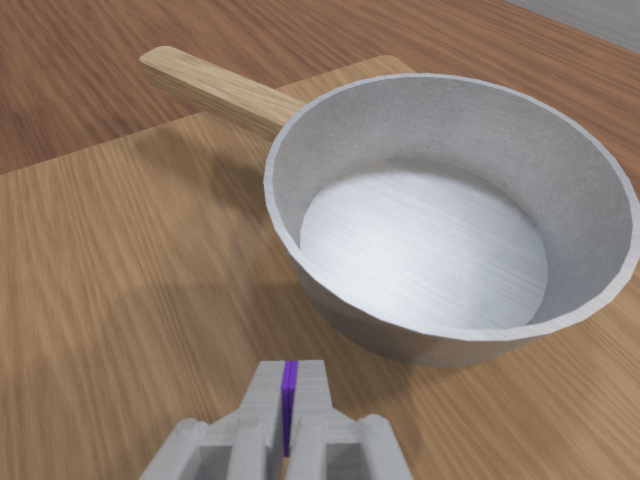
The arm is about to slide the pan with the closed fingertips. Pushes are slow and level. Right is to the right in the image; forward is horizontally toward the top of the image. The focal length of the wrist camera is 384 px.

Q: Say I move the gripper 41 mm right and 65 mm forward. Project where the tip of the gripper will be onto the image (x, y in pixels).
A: (394, 237)

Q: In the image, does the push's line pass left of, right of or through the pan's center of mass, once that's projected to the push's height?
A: Through it

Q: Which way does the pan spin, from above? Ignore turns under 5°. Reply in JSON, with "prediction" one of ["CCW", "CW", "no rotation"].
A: {"prediction": "no rotation"}

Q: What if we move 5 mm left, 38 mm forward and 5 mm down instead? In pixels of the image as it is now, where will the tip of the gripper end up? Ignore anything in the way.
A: (284, 299)
